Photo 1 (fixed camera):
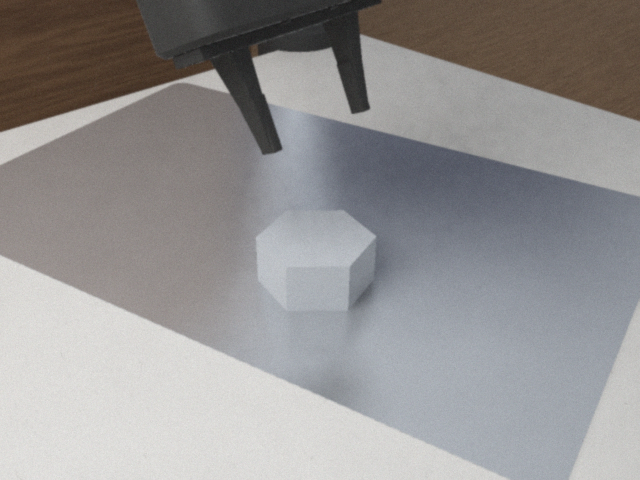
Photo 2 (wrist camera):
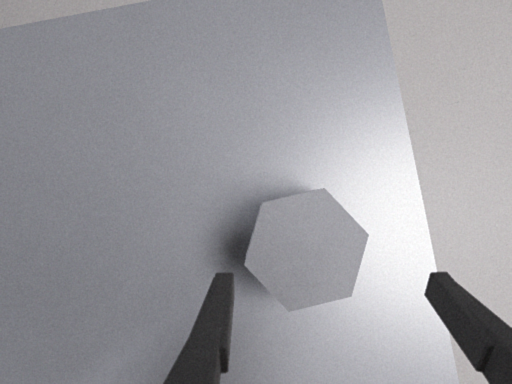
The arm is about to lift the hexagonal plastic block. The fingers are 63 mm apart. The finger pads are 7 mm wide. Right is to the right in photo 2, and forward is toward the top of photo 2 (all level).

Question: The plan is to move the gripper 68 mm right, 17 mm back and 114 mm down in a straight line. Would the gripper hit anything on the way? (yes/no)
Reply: yes
